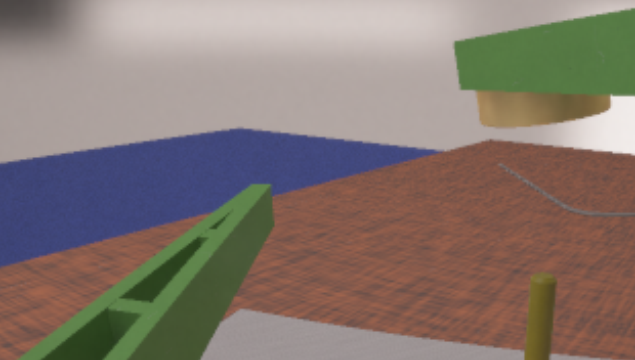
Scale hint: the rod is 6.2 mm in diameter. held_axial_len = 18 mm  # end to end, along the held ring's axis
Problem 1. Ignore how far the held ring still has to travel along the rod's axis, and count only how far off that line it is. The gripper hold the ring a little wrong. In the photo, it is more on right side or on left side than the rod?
Left side
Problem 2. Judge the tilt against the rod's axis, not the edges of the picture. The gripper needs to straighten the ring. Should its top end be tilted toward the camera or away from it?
away
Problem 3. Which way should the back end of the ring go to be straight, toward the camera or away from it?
Away from the camera, by 3°.
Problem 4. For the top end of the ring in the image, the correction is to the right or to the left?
right
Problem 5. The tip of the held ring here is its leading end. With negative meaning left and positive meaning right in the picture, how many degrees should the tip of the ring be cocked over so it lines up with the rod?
-10°
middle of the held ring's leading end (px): (545, 114)
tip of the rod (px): (544, 275)
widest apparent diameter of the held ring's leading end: 132 px
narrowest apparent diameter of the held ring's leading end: 19 px
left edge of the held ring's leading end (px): (480, 122)
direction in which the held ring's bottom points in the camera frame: [0.15, 0.97, 0.17]
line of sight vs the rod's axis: 71 deg
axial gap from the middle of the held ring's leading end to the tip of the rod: 37 mm
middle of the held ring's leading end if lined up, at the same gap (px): (554, 116)
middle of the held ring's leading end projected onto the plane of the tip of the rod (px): (536, 271)
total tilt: 10 deg
